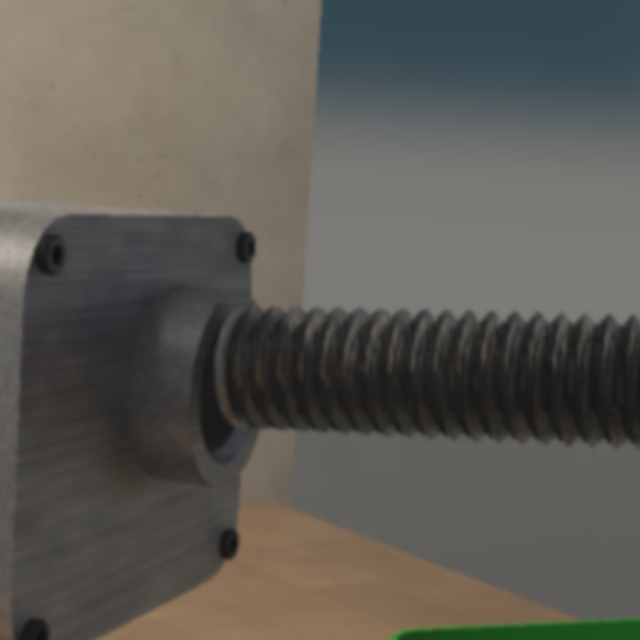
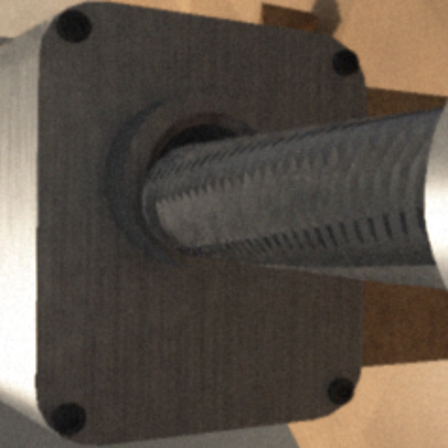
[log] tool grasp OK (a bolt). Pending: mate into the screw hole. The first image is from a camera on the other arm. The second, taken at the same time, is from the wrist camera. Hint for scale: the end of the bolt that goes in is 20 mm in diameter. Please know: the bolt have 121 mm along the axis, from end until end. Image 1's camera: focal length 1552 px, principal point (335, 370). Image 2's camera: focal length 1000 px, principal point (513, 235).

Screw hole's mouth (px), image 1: (231, 388)
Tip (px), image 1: (237, 366)
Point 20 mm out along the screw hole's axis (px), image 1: (347, 401)
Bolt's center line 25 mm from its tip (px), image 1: (387, 372)
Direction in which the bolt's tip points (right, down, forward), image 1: [-0.94, -0.04, 0.34]
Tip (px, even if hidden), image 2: (197, 200)
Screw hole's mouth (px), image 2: (214, 180)
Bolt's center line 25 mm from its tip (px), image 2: (249, 200)
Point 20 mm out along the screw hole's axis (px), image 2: (263, 177)
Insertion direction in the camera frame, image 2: [-0.63, -0.02, 0.77]
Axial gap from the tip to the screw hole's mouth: 3 mm
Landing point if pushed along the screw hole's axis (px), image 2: (191, 201)
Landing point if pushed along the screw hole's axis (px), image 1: (223, 365)
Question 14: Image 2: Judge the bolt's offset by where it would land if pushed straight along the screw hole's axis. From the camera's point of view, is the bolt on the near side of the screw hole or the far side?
The near side.
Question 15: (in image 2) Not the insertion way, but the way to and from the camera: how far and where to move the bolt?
5 mm farther from the camera
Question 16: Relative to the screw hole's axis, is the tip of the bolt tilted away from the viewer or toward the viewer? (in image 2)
Away
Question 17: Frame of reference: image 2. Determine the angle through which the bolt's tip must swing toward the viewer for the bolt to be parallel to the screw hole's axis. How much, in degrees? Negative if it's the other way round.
4
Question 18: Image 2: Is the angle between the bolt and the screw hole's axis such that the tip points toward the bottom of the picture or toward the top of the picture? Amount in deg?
0°
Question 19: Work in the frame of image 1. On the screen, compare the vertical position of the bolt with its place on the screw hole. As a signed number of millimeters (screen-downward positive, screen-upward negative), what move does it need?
+4 mm
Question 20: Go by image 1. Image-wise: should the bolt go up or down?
Down
